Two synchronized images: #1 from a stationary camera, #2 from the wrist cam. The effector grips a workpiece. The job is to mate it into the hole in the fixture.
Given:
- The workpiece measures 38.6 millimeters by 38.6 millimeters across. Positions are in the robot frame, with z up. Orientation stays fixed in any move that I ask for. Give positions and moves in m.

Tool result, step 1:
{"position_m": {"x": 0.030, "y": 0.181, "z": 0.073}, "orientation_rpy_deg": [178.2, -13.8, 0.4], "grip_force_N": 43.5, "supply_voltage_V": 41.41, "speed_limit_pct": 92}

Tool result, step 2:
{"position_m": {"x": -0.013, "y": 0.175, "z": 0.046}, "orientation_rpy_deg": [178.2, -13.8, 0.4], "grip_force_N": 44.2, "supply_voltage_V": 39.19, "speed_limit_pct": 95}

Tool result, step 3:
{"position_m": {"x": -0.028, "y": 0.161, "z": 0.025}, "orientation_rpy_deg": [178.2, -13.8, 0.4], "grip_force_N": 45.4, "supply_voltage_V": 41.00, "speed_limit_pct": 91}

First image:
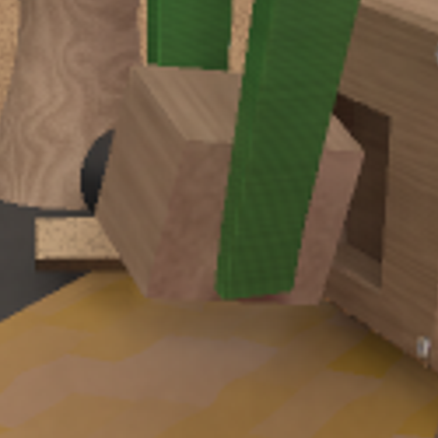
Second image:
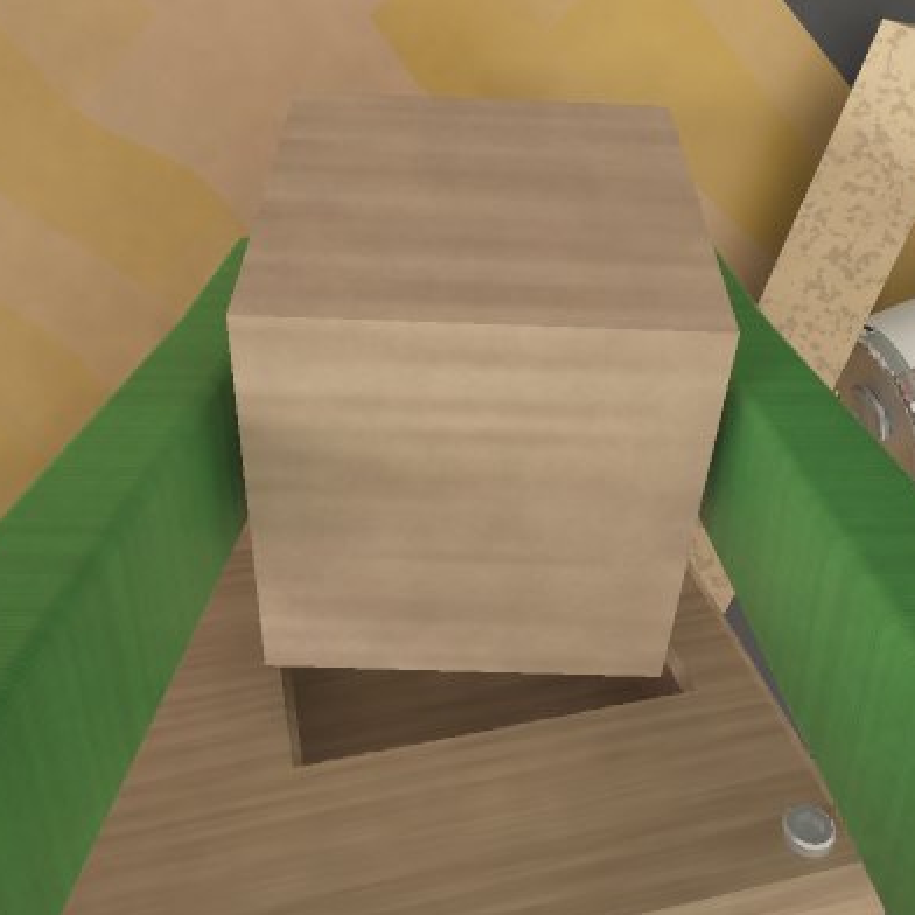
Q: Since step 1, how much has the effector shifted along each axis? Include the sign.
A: {"x": -0.058, "y": -0.020, "z": -0.048}
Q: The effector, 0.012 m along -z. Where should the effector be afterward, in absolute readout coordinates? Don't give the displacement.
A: {"x": -0.028, "y": 0.161, "z": 0.013}
